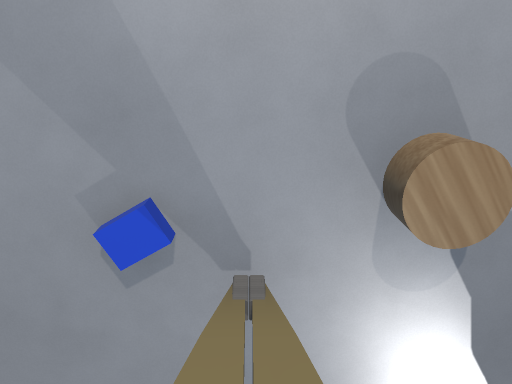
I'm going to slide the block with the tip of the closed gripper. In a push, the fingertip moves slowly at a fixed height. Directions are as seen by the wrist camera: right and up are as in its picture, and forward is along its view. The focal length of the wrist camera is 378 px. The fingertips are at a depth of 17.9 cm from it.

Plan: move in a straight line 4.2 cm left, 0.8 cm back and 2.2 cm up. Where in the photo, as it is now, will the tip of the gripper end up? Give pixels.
(156, 240)

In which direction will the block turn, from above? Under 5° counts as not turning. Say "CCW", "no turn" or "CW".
CCW

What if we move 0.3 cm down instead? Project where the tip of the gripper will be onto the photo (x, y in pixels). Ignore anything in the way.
(248, 290)
